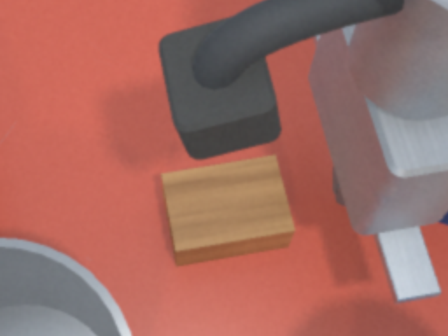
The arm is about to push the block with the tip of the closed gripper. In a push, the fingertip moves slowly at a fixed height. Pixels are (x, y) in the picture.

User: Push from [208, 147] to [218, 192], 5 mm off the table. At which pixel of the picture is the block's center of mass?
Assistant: [225, 211]

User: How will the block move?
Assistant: It slides along with almost no turn.
